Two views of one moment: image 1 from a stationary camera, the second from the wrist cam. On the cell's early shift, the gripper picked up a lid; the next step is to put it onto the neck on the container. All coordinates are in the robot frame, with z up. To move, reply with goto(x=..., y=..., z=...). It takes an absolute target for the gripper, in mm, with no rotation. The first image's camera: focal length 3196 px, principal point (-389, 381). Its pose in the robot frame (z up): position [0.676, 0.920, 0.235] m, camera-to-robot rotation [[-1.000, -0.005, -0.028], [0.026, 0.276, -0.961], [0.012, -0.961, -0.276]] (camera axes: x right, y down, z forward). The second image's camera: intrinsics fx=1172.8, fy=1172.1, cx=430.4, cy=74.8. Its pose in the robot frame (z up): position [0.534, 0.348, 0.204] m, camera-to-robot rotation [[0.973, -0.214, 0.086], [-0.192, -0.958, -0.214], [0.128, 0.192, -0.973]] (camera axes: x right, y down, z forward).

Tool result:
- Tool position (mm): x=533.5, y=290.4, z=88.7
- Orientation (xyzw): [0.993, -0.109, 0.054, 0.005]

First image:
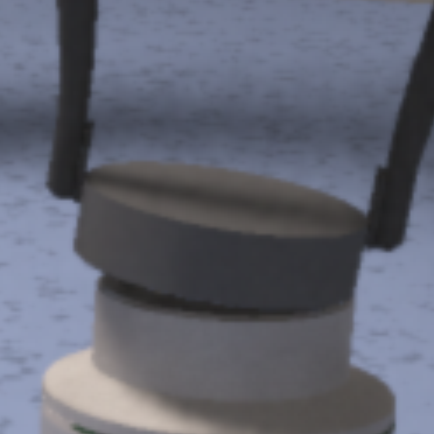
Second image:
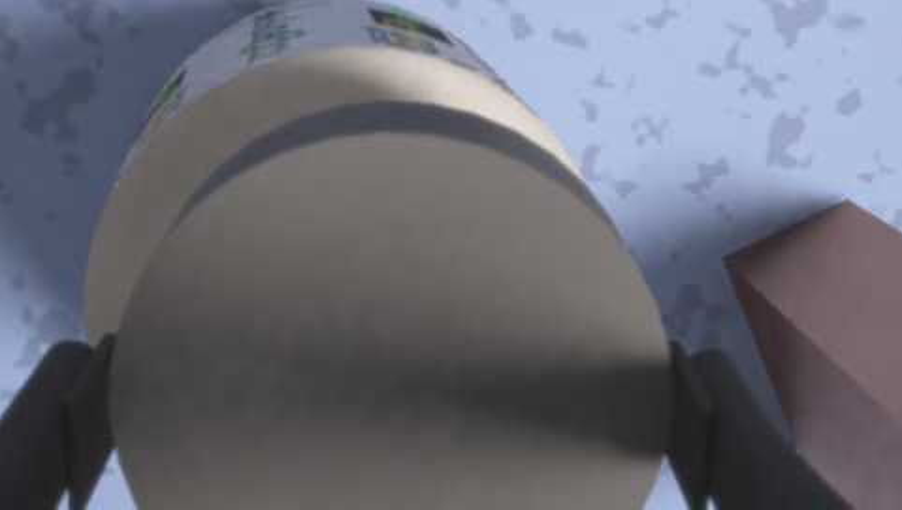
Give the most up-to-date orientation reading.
[0.993, -0.109, 0.054, 0.005]
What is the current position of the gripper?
x=533.5, y=290.4, z=88.7
